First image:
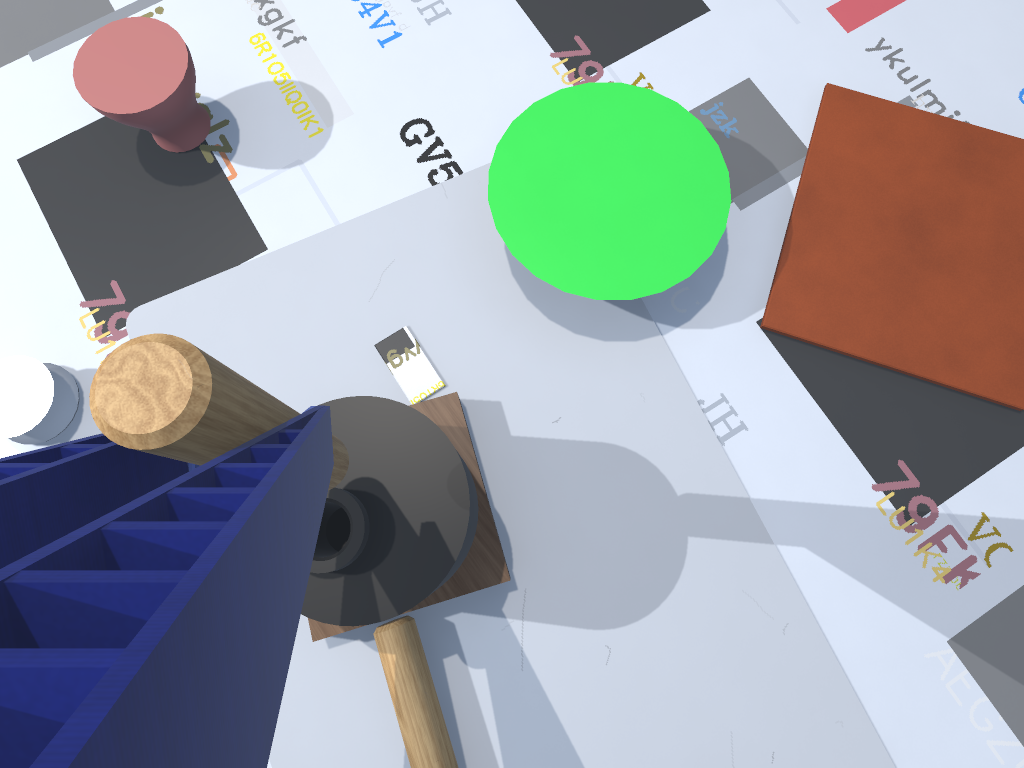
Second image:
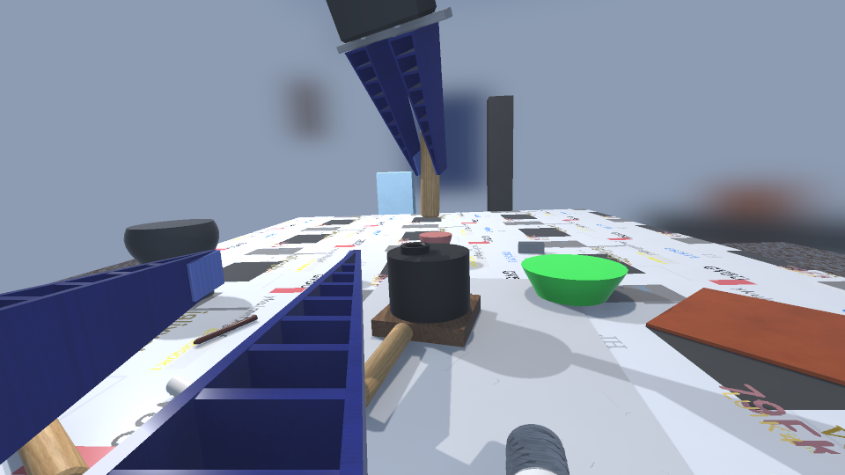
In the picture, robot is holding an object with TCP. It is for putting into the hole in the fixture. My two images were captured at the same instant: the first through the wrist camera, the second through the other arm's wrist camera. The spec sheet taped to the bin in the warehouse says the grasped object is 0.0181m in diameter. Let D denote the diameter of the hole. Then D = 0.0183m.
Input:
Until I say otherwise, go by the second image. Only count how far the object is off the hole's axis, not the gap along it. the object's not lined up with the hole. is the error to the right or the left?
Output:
to the right
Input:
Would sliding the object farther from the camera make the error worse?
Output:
Yes
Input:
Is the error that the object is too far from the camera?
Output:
Yes
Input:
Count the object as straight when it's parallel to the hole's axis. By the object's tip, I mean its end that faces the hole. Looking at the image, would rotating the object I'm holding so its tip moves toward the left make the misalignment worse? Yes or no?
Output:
Yes
